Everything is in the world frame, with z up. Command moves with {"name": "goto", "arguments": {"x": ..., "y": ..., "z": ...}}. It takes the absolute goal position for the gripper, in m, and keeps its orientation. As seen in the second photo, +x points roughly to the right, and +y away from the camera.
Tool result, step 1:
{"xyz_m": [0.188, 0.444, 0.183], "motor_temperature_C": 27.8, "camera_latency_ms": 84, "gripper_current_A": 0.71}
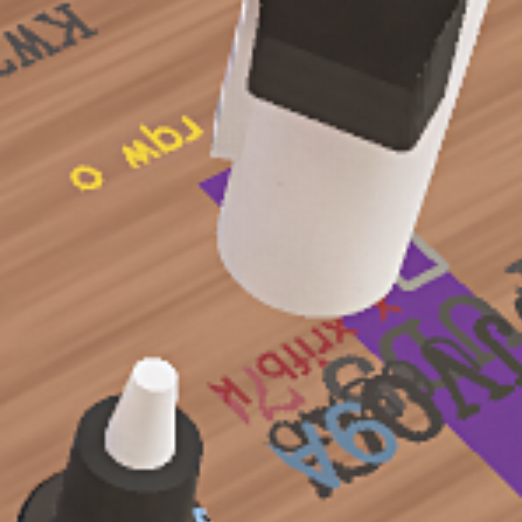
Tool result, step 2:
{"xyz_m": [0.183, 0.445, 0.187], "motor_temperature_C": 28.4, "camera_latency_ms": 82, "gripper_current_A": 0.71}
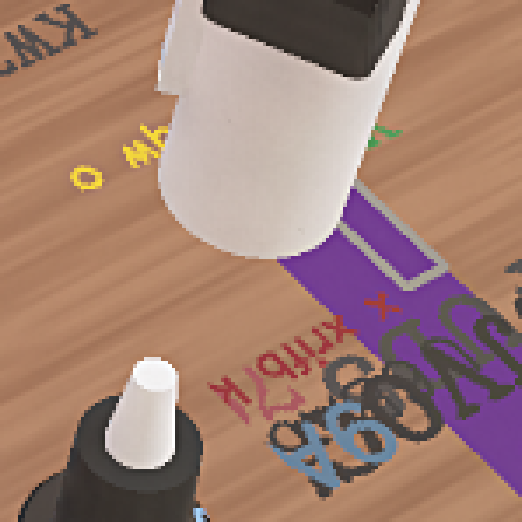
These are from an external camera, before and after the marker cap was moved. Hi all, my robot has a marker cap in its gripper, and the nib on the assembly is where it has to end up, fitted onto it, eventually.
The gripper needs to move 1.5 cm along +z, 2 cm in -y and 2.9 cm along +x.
{"name": "goto", "arguments": {"x": 0.212, "y": 0.425, "z": 0.202}}
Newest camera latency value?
82 ms
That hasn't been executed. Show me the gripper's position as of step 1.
[0.188, 0.444, 0.183]
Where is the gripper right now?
[0.183, 0.445, 0.187]
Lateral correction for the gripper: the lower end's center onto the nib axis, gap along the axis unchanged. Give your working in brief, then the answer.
Now at [0.183, 0.445, 0.187]
Move by [-0.004, 0.002, 0.000]
x: 0.183 - 0.004 = 0.179
y: 0.445 + 0.002 = 0.447
z: 0.187 + 0.000 = 0.187
=> {"name": "goto", "arguments": {"x": 0.179, "y": 0.447, "z": 0.187}}
